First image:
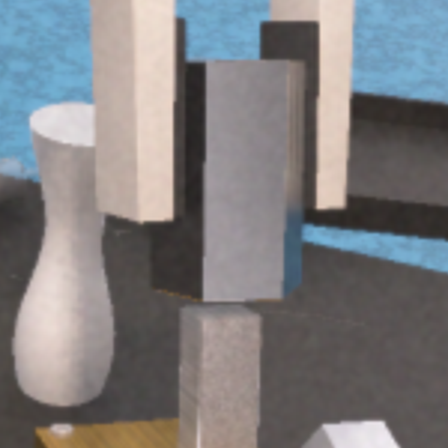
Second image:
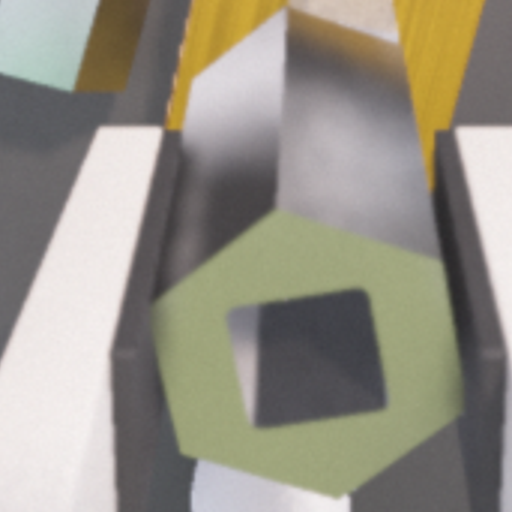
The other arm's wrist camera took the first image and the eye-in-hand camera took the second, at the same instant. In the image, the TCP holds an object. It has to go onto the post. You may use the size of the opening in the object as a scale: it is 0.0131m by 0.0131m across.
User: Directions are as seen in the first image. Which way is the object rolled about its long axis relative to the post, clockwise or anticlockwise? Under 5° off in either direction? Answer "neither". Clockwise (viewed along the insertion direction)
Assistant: Anticlockwise

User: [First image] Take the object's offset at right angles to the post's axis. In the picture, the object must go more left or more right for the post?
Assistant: More left

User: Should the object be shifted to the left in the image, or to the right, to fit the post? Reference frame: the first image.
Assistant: It should be shifted to the left.

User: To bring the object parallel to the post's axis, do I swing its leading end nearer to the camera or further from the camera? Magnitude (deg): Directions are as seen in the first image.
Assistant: 0°

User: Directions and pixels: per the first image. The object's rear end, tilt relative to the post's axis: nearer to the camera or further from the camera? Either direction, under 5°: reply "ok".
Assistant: ok

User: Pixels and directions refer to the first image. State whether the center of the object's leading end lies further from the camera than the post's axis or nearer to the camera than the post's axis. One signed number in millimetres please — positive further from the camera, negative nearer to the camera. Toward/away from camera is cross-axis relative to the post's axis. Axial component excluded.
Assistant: 6

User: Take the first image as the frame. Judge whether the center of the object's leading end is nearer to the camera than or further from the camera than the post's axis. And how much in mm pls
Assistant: Further, 6 mm
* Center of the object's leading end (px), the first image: [226, 287]
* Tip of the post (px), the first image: [220, 312]
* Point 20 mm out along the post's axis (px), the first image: [223, 210]
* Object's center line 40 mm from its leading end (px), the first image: [230, 85]
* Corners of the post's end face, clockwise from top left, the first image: [179, 307], [239, 303], [263, 317], [200, 321]
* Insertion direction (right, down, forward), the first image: [0.00, 0.99, 0.15]
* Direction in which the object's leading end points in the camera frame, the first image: [0.00, 0.99, 0.15]
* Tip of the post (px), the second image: [341, 69]
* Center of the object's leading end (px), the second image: [308, 116]
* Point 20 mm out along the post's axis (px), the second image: [346, 149]
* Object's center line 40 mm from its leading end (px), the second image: [308, 323]
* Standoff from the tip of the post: 4 mm
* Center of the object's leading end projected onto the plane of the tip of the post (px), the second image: [308, 102]
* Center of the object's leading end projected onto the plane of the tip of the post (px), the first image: [226, 305]
